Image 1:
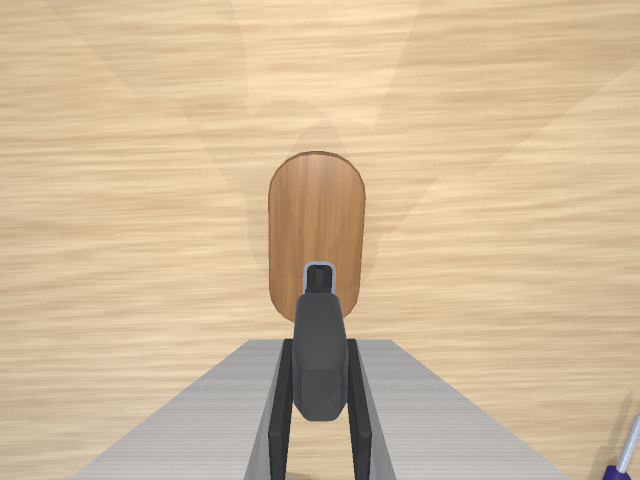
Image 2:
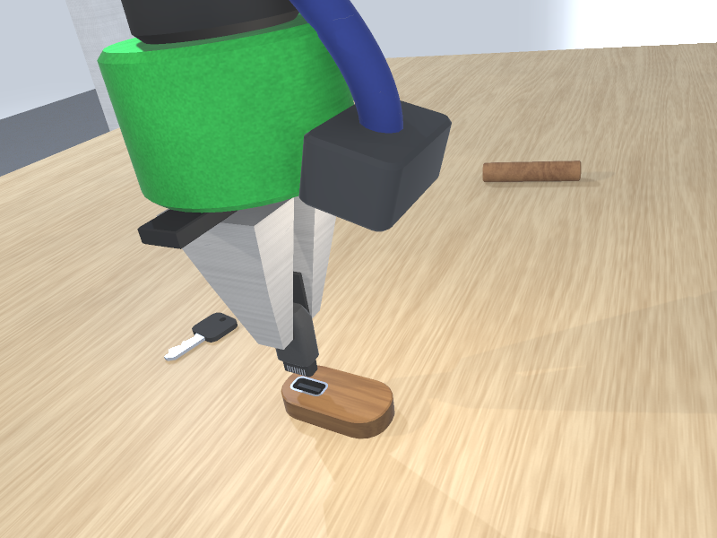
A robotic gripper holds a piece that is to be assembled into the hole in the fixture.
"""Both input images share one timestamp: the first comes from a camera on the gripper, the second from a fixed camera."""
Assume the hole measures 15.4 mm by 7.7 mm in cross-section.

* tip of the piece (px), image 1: (317, 310)
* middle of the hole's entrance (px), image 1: (319, 288)
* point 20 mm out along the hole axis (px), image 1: (318, 321)
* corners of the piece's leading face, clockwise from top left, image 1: (304, 285), (330, 285), (330, 334), (305, 334)
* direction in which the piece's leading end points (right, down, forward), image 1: [-0.02, -0.26, 0.96]
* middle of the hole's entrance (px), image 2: (309, 386)
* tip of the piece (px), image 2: (301, 369)
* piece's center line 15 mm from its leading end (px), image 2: (295, 343)
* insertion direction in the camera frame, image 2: [0.12, 0.86, 0.49]
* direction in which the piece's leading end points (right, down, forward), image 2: [0.11, 0.85, 0.52]
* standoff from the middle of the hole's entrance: 9 mm
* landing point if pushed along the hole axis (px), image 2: (304, 384)
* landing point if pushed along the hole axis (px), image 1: (318, 296)

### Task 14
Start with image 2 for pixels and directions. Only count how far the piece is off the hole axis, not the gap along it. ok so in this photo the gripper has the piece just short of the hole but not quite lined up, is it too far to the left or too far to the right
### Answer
too far to the left

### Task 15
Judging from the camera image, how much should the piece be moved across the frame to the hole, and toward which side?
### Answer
2 mm toward the right

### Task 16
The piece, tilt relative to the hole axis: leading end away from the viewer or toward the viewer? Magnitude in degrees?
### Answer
away, 2 deg

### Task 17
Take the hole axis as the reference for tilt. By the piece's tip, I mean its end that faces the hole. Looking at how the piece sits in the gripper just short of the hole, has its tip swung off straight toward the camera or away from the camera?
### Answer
Its tip has swung 2° away from the camera.

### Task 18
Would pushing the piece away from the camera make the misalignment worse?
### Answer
Yes
